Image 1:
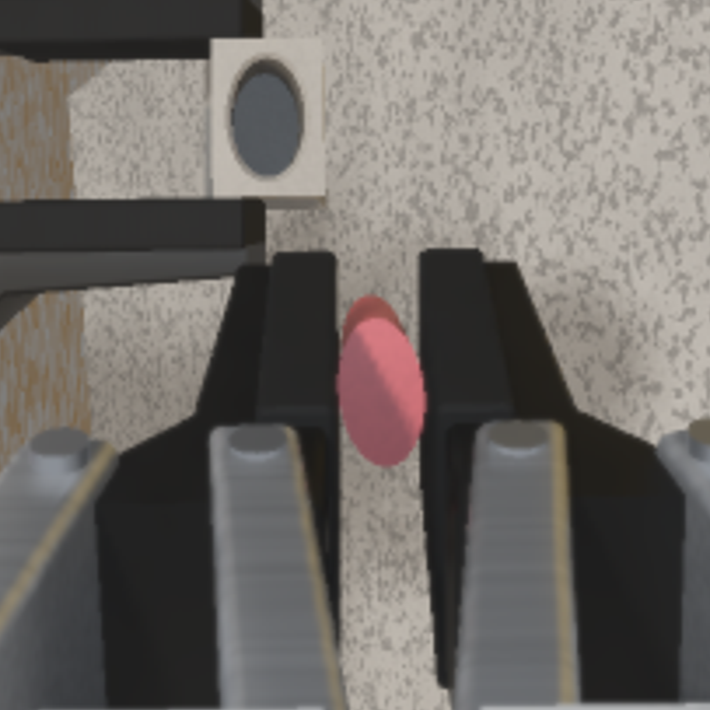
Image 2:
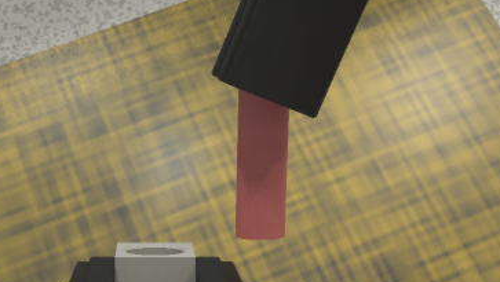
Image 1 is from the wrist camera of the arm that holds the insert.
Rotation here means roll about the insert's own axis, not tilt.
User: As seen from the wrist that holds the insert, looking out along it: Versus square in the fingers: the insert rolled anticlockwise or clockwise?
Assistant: Anticlockwise
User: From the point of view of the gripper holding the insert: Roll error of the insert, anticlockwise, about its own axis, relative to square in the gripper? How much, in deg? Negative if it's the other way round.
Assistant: 5
